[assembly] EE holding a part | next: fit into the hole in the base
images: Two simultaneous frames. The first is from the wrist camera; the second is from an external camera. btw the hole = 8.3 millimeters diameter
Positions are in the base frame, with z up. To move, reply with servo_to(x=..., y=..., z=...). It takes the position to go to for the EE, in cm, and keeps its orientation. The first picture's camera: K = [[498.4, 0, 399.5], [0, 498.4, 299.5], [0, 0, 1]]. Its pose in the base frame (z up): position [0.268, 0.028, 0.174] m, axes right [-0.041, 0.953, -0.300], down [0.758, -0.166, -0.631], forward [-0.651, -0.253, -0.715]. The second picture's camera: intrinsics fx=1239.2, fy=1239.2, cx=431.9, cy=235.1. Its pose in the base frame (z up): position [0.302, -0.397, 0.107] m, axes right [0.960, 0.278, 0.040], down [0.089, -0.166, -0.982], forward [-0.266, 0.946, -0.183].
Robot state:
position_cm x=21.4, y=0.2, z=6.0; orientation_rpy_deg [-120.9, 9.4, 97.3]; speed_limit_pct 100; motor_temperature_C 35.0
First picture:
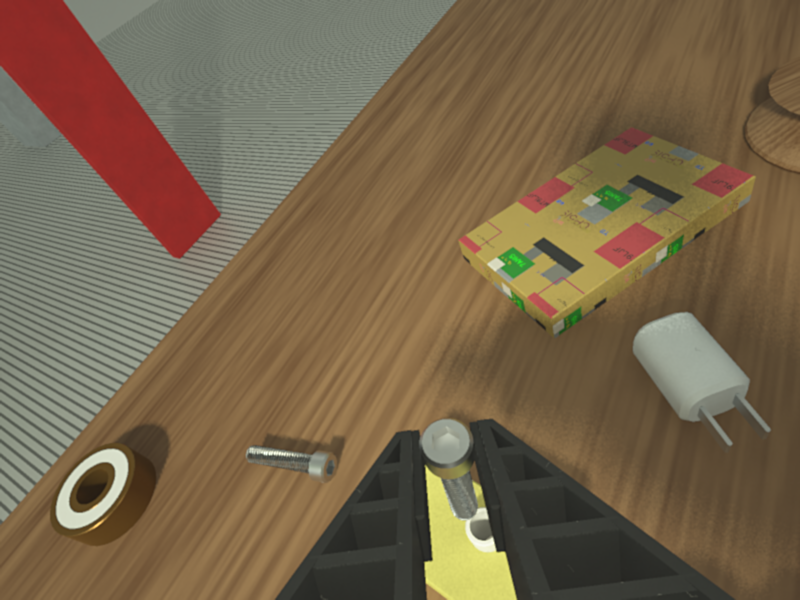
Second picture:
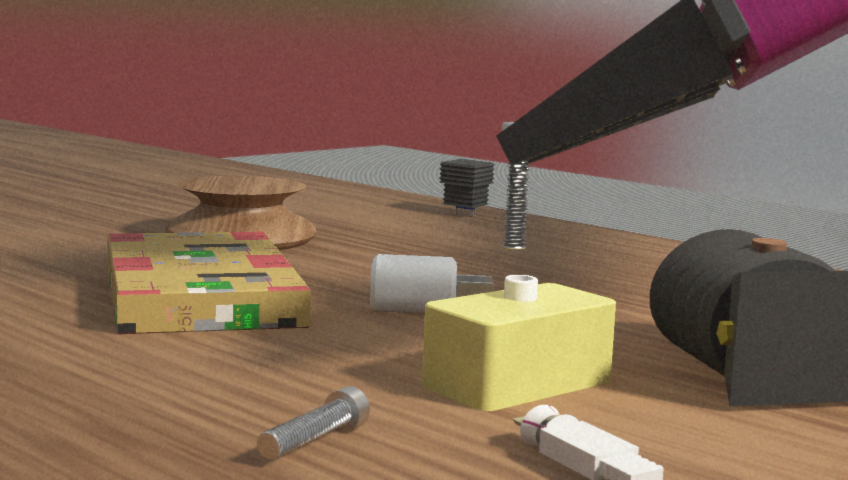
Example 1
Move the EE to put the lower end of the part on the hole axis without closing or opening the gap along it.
servo_to(x=21.6, y=0.5, z=6.0)
